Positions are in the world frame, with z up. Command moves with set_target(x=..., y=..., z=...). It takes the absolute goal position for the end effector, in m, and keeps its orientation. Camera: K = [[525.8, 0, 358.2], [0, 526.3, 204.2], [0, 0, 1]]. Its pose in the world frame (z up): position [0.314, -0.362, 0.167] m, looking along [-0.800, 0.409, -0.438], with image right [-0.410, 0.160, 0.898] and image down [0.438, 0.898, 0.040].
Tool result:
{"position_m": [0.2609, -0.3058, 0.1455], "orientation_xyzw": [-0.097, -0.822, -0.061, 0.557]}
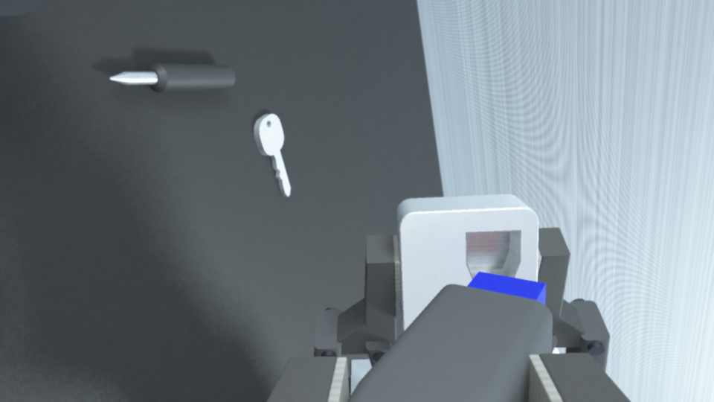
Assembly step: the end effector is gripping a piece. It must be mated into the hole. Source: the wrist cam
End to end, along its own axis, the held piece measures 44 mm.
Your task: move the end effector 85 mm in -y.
set_target(x=0.2609, y=-0.3908, z=0.1455)
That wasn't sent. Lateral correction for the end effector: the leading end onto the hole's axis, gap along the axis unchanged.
set_target(x=0.2599, y=-0.3044, z=0.1485)
